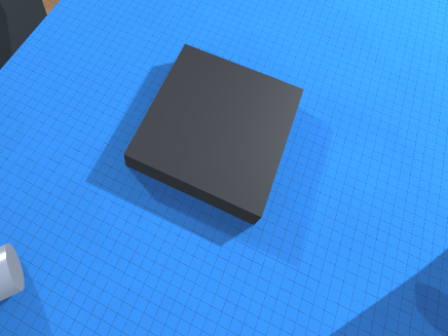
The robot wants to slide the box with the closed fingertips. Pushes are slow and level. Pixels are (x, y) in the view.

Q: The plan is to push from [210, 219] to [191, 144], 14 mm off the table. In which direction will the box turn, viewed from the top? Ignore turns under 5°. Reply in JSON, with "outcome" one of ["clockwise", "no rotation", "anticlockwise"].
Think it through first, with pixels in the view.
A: In the view, it goes mostly up.
The center of mass is at [216, 126].
The push's line passes left of the center of mass.
Pushing up, left of the center of mass, turns it clockwise.
Answer: {"outcome": "clockwise"}
